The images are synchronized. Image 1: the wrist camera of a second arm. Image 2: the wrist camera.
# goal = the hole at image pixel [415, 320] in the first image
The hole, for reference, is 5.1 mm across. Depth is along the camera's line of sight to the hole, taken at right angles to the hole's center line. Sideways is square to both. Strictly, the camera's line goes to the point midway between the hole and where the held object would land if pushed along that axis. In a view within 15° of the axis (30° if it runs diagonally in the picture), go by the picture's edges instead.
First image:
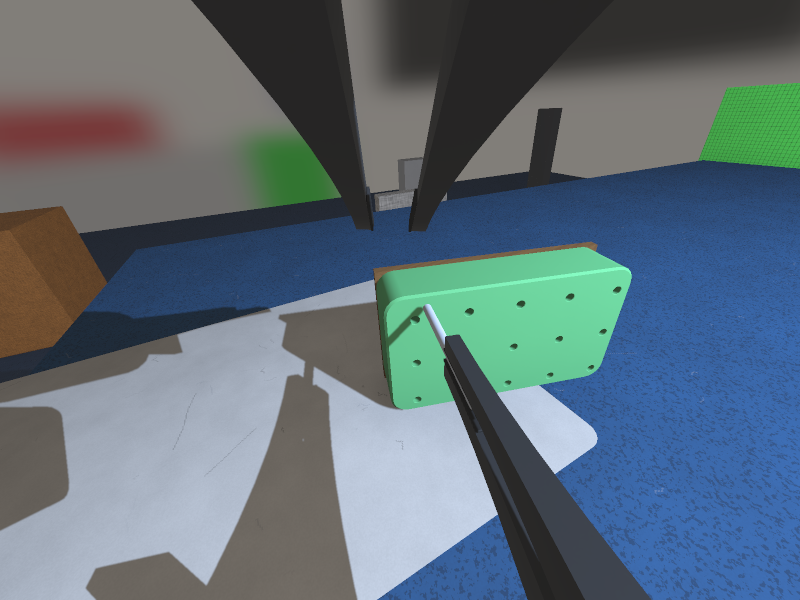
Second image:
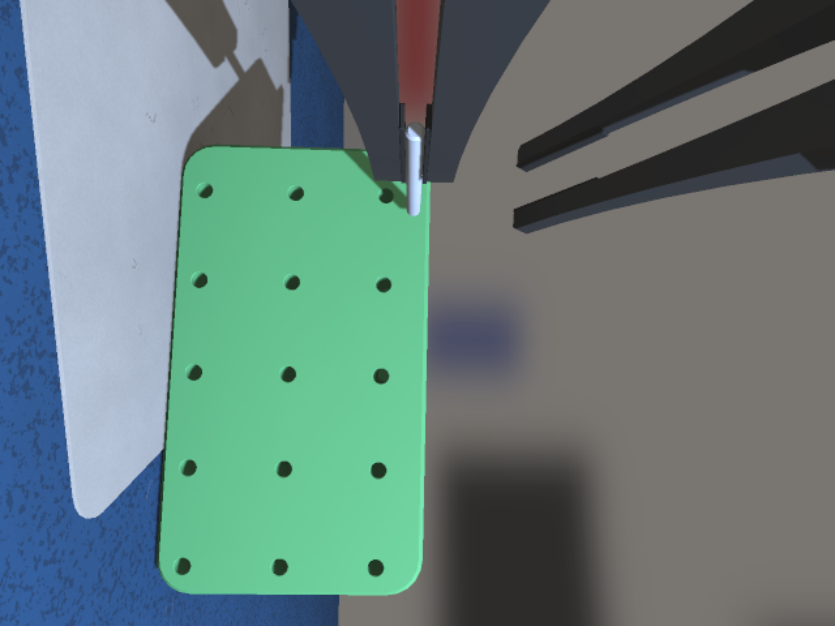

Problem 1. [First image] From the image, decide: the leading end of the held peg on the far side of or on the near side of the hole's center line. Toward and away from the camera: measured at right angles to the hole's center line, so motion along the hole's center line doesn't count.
Near side

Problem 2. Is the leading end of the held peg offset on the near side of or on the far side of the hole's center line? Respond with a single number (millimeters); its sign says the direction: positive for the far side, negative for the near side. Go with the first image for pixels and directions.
-6.9

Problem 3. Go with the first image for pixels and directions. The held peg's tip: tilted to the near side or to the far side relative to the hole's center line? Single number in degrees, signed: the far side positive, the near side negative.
0

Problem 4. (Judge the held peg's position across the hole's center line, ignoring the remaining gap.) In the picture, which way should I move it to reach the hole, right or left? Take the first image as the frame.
left

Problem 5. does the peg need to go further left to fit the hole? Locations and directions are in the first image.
yes
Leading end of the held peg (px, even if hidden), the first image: [426, 307]
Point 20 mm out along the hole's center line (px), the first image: [424, 343]
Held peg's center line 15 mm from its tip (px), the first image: [434, 323]
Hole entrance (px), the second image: [385, 195]
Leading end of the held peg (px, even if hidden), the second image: [413, 210]
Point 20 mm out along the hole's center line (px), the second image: [383, 176]
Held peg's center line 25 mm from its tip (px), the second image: [413, 186]
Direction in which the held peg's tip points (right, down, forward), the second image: [-0.04, 0.10, 0.99]
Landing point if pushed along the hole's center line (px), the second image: [413, 212]
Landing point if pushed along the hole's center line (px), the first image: [425, 304]
